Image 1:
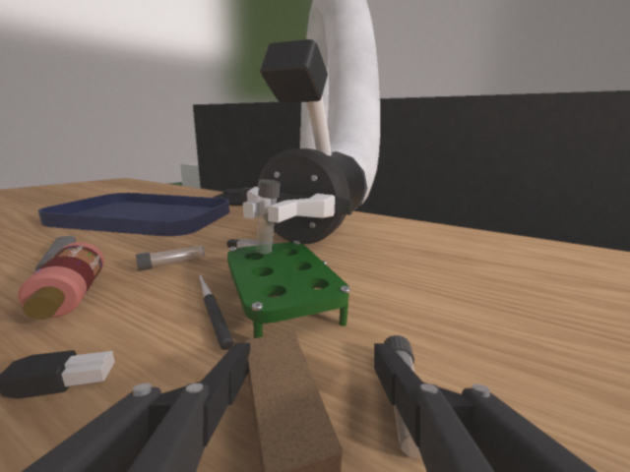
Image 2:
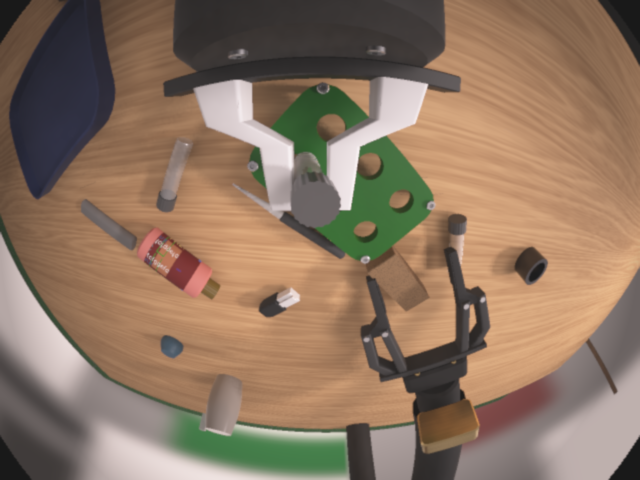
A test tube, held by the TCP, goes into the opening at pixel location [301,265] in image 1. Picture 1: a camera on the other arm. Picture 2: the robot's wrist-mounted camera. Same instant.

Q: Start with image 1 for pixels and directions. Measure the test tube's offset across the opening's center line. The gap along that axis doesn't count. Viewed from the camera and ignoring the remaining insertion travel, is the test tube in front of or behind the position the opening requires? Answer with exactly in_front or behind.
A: behind
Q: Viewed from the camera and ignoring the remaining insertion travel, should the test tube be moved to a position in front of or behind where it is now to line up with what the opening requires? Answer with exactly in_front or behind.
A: in_front
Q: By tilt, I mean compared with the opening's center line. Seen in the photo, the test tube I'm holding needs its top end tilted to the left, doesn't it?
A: Yes
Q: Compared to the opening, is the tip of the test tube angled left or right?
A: Left.
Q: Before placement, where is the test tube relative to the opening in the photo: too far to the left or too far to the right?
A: It's too far to the left.
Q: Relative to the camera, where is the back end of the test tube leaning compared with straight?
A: Toward the camera
